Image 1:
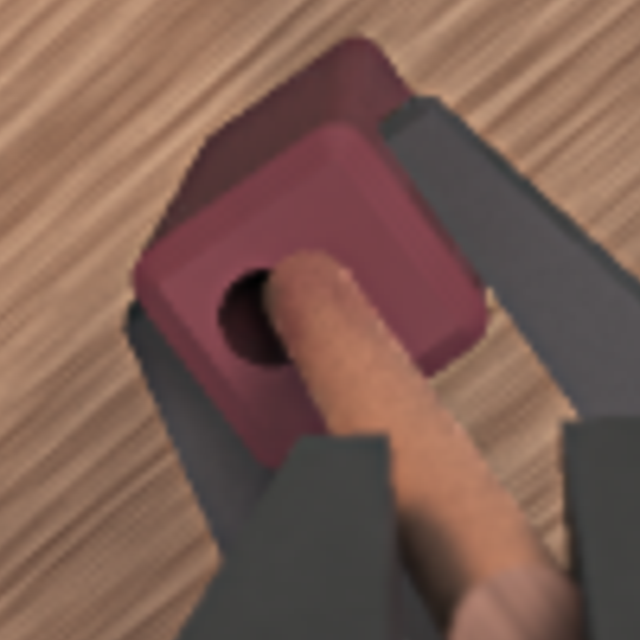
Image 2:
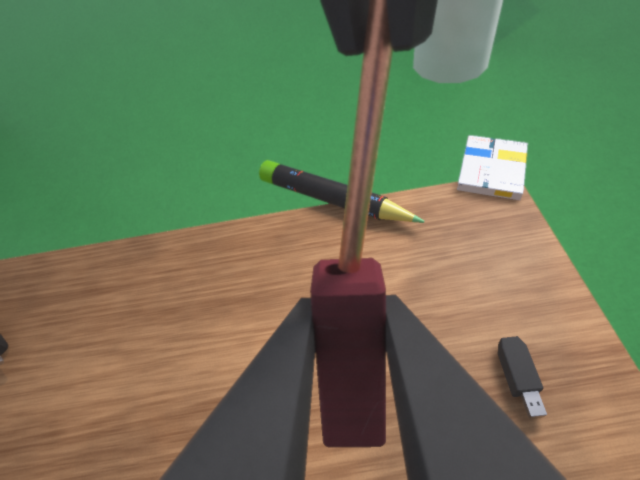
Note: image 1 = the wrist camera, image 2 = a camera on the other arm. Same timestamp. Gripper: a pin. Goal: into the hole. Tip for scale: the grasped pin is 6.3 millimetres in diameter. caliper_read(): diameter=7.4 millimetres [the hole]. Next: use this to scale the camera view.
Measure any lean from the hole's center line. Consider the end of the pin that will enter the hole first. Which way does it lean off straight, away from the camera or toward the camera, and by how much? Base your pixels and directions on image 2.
Away from the camera, 6°
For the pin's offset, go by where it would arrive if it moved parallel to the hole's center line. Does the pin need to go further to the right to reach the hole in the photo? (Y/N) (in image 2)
N
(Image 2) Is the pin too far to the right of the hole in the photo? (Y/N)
Y
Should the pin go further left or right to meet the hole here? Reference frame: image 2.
left
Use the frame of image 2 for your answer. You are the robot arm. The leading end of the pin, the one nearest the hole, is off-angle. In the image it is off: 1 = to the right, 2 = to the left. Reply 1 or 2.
2
